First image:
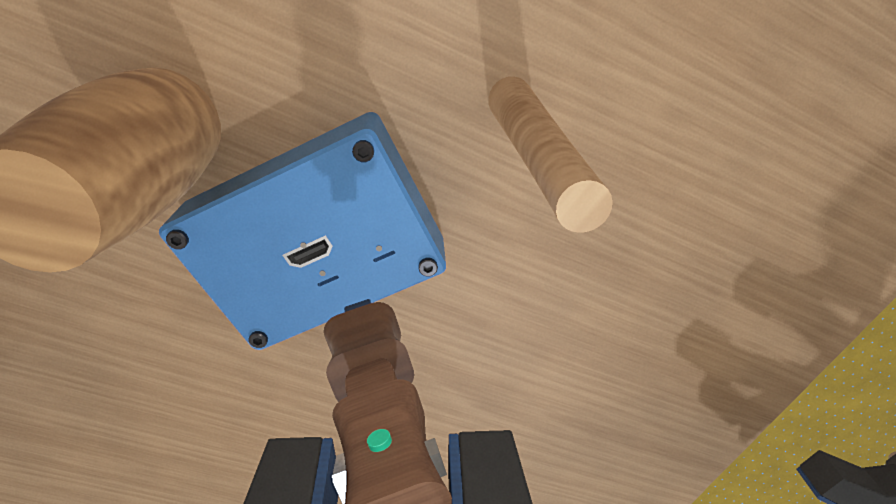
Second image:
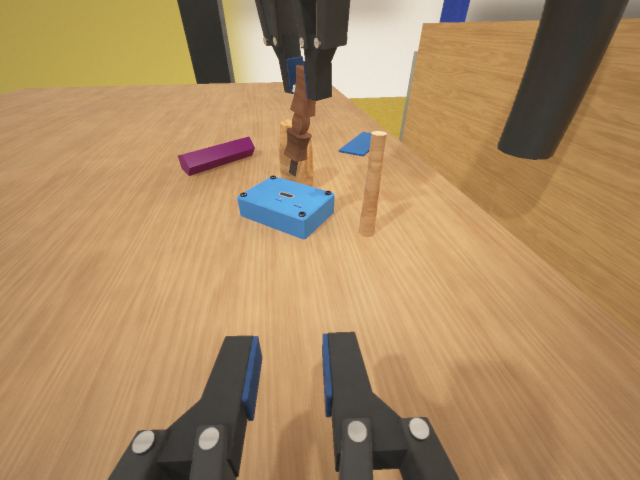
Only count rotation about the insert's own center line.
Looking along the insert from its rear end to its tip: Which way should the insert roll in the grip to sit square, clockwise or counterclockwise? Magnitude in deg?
13.7° clockwise

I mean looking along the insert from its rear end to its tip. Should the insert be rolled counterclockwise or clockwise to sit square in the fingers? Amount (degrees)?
13.7° clockwise

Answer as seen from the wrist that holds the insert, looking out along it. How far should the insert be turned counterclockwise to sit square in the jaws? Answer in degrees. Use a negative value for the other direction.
-13.7
